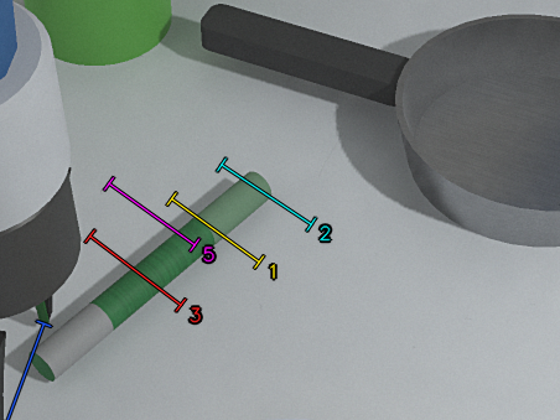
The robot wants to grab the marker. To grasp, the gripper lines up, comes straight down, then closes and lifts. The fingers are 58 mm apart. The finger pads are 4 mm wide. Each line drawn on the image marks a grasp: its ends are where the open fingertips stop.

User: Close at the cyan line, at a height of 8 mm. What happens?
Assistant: It's held firmly, and lifts cleanly.
